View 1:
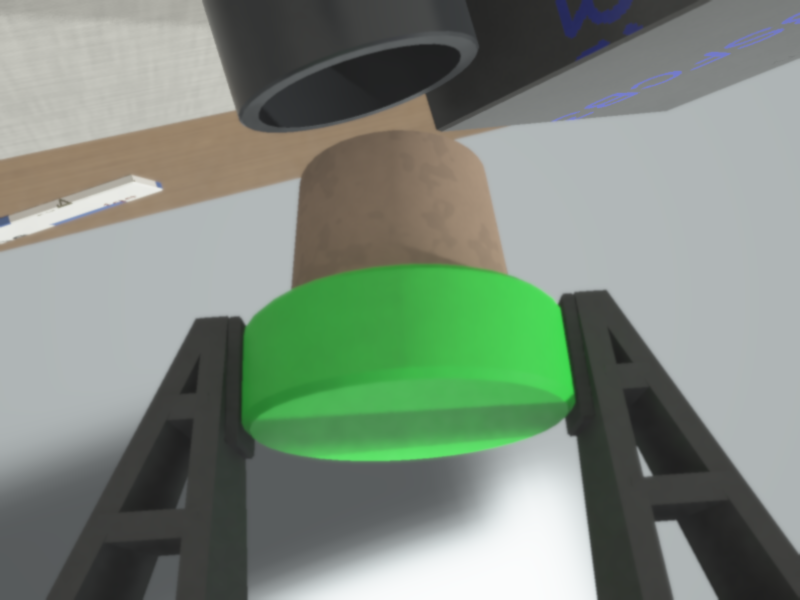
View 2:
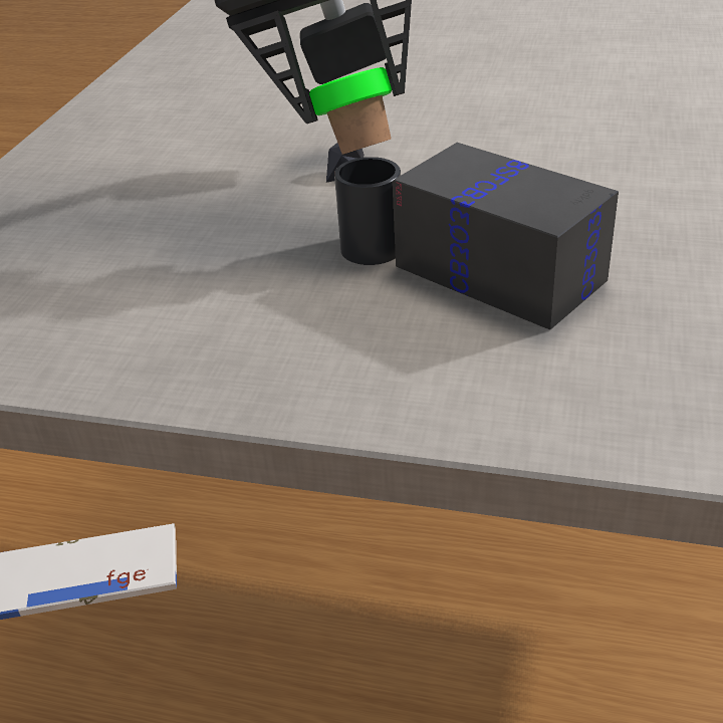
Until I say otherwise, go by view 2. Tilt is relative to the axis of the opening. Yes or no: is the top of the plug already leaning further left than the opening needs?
yes

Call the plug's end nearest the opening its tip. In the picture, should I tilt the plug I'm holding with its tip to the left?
Yes

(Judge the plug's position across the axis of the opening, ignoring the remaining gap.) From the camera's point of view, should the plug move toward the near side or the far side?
Toward the far side.

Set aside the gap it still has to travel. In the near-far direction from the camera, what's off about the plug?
It's too near the camera.

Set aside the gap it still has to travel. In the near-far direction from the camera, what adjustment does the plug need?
Move it farther from the camera.

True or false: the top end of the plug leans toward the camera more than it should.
False

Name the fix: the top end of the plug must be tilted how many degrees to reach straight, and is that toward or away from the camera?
25 degrees toward the camera

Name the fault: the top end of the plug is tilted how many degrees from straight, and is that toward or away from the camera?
25 degrees away from the camera
